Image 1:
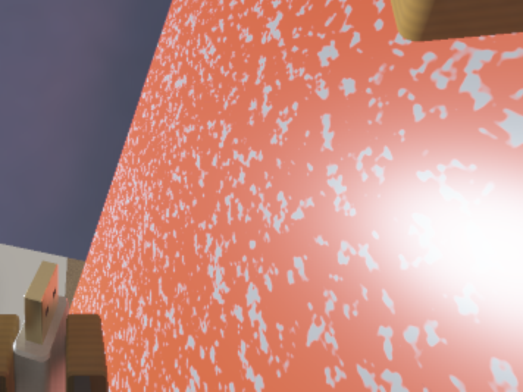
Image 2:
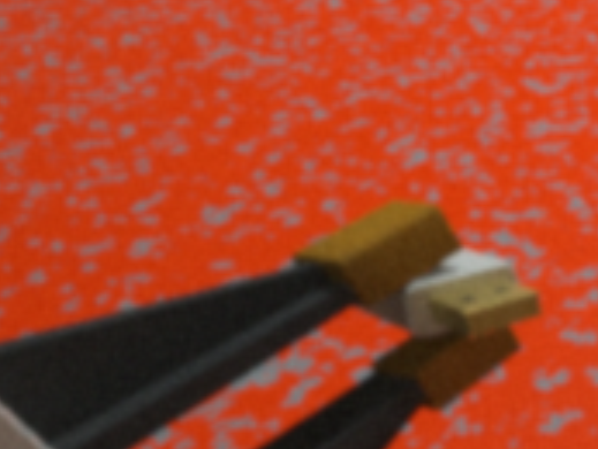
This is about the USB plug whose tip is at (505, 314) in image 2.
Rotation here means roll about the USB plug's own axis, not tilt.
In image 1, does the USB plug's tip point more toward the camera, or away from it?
Toward
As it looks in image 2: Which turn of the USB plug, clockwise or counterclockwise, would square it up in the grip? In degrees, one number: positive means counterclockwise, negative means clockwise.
17.0
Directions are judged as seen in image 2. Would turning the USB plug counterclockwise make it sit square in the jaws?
Yes
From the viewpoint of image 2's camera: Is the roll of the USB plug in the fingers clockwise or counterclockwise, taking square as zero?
Clockwise
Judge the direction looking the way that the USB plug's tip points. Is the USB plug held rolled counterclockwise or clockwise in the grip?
Counterclockwise
